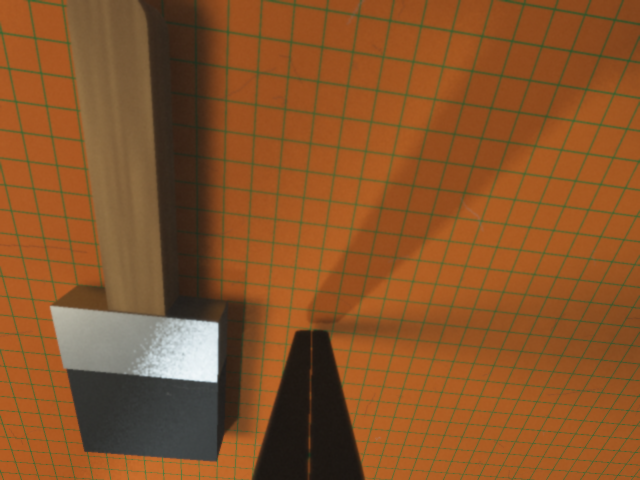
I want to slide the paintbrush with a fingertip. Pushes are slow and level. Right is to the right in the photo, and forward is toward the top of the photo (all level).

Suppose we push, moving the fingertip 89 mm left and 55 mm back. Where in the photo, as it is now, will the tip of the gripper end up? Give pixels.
(105, 441)

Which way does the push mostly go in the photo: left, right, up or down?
left

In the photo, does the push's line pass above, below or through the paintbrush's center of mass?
Below it

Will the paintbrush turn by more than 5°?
Yes.
